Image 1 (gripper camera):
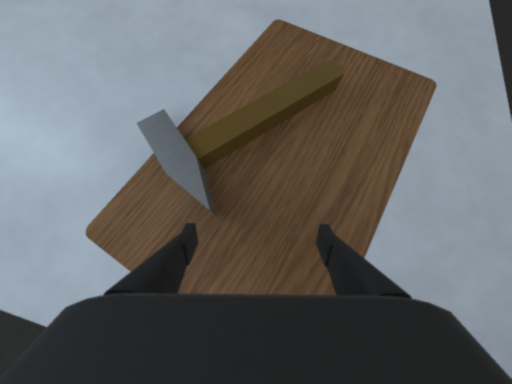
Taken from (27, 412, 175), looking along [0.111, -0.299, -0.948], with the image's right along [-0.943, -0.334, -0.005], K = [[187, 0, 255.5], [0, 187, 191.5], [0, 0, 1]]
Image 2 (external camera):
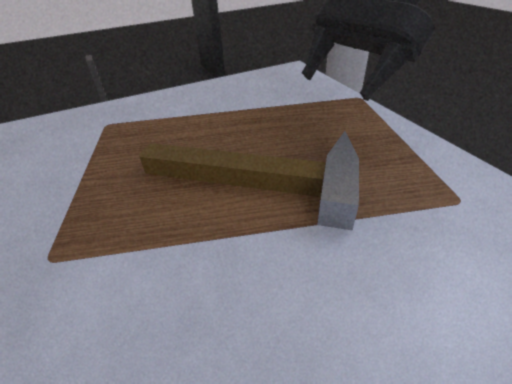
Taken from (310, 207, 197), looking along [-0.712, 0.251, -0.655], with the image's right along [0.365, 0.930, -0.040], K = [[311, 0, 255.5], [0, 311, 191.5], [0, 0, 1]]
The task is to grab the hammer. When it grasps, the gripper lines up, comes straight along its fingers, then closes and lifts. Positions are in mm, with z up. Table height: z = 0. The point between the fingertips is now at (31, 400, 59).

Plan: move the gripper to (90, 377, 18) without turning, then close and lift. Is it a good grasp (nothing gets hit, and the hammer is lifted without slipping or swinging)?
No.

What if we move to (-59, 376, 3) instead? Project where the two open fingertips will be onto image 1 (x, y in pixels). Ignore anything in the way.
(321, 249) and (405, 250)

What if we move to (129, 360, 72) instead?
(84, 123) and (193, 123)

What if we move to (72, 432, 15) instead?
(151, 259) and (241, 260)

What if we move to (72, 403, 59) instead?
(136, 215) and (252, 216)

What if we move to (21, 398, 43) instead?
(218, 237) and (325, 238)
